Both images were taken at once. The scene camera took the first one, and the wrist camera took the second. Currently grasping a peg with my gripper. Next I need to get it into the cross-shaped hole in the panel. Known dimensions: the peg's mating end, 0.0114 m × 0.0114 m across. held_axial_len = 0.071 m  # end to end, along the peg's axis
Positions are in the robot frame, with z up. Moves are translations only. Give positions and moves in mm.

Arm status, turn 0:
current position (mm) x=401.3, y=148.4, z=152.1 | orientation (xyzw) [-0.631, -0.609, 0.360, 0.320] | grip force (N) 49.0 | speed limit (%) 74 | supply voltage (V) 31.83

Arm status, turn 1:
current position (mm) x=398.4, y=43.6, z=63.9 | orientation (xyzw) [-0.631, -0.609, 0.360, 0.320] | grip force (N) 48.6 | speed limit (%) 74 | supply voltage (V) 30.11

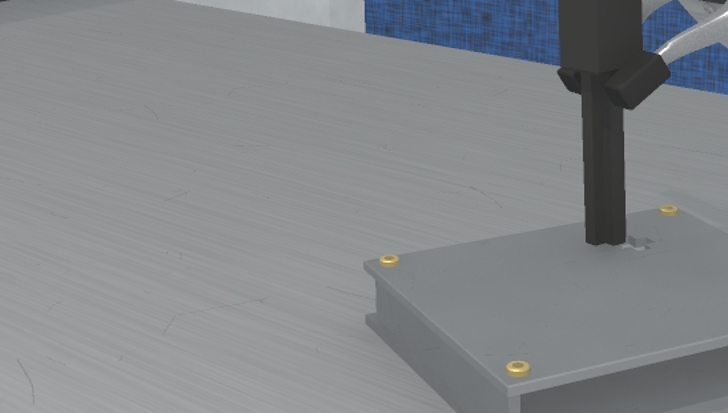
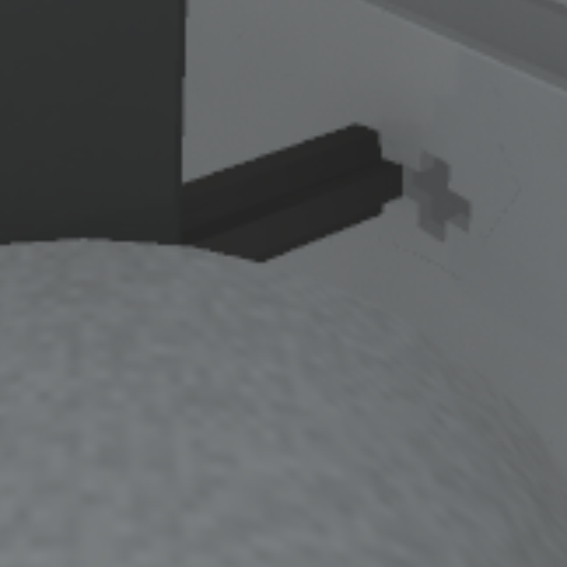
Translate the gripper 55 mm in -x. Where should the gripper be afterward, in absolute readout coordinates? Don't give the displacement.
x=343.4, y=43.6, z=63.9

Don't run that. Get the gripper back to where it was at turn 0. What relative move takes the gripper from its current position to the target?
x=2.9, y=104.8, z=88.2

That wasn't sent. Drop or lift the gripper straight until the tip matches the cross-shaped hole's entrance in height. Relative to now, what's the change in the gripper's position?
x=0.0, y=0.0, z=-2.1
